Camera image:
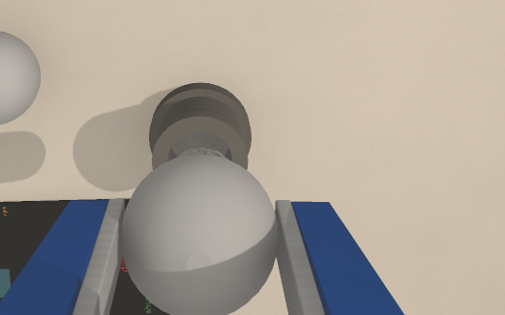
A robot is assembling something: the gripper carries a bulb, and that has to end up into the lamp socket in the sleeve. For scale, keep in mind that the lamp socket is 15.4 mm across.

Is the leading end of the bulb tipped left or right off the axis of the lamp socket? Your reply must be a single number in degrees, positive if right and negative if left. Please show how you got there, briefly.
Leading end at x=200, y=180
30 mm back along its center line: x=199, y=236
If it were straight, that would be at x=200, y=270
The difference has a component of 0.8 px left
At about 6.78 px/mm, that's 0.8 / 6.78 = 0.1 mm
Its back end leans asin(0.1 / 30) = 0° that way
So: 0

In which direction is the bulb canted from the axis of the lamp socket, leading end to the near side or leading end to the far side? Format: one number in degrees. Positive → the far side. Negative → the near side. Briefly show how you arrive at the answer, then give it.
If it were straight, the bulb would be seen about 26° from end-on
It's seen about 15° from end-on
Its back end leans 26 - 15 = 11° to the near side, so its leading end points to the far side
So: 11

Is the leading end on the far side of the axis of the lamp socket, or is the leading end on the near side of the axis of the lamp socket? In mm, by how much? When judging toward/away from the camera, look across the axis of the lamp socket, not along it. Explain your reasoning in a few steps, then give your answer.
Leading end at x=200, y=180, lamp socket at x=200, y=161
Gap along the axis ≈ 22.5 mm
Pushed straight in, it lands at x=201, y=138
Its miss has a component of 23.7 px to the near side
Scale that way ≈ 4.0 px/mm
Offset = 23.7 / 4.0 = 5.9 mm
So: 5.9 mm to the near side
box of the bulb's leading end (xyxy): [166, 147, 234, 214]
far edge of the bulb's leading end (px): x=200, y=214
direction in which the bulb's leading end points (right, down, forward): [-0.01, -0.02, 1.00]
